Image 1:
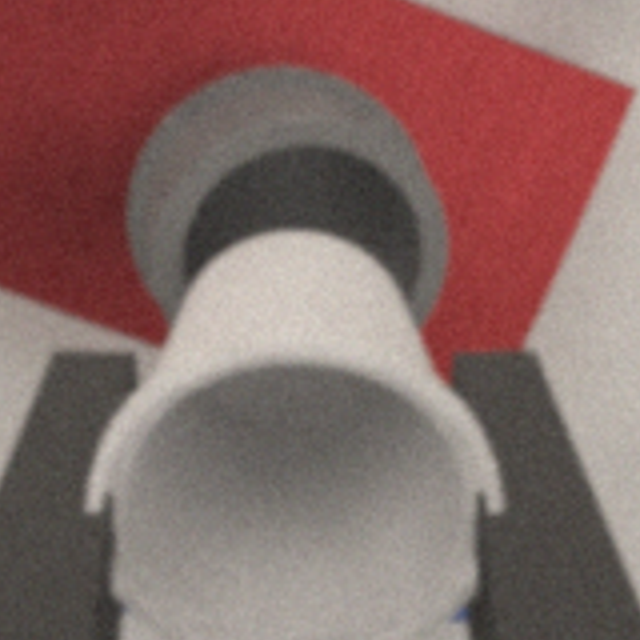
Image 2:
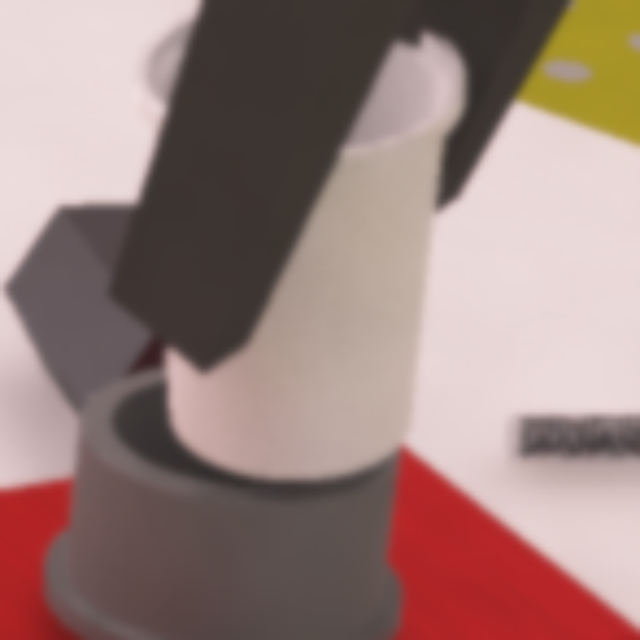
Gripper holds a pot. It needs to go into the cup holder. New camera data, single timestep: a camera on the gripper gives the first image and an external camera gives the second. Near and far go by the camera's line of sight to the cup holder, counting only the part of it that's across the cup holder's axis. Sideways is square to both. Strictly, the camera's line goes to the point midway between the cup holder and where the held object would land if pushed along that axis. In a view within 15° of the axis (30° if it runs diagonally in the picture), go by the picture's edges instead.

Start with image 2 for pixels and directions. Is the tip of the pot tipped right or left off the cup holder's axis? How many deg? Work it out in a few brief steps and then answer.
Tip at (291, 414)
10 mm back along its center line: (293, 323)
If it were straight, that would be at (302, 317)
The difference has a component of 8.4 px left
At about 10.69 px/mm, that's 8.4 / 10.69 = 0.8 mm
Its tail end leans asin(0.8 / 10) = 5° that way, so its tip points right
Answer: 5° right

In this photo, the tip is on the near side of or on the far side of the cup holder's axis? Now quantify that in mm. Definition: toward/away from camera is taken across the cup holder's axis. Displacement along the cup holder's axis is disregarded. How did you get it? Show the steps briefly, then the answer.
Image 2: tip at (291, 414), cup holder at (240, 431)
Image 1: tip at (294, 336), cup holder at (303, 260)
Let g be the gap along the axis, d the offset away from image 2's camera, and s the offset to the right in image 2
s ≈ 4.6 mm
In image 2 it looks 2.1 mm out along the axis: 0.91 g + 0.42 d = 2.1
In image 1 it looks -4.4 mm across the axis (right is positive): 0.99 d + 0.13 s = -4.4
Solving: g = 4.6 mm, d = -5.0 mm
Answer: 5.0 mm to the near side

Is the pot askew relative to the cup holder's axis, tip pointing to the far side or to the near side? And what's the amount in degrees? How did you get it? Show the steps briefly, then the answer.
Tip at (291, 414)
10 mm back along its center line: (293, 323)
If it were straight, that would be at (302, 317)
The difference has a component of 5.9 px to the near side
At about 4.3 px/mm, that's 5.9 / 4.3 = 1.4 mm
Its tail end leans asin(1.4 / 10) = 8° that way, so its tip points to the far side
Answer: 8° to the far side

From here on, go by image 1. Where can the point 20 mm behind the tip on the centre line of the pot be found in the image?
(294, 425)

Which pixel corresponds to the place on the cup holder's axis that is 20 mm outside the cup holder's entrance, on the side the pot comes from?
(341, 331)

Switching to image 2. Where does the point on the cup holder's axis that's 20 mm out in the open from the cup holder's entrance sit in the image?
(262, 239)

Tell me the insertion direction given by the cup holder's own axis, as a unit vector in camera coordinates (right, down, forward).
[-0.10, 0.88, 0.46]

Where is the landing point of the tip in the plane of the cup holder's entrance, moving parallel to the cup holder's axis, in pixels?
(286, 459)

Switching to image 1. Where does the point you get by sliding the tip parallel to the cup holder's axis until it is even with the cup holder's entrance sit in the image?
(287, 320)

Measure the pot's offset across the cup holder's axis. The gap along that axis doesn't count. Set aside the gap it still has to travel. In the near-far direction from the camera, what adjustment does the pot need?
Move it nearer the camera.

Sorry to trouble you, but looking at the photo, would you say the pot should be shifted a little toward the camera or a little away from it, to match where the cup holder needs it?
toward
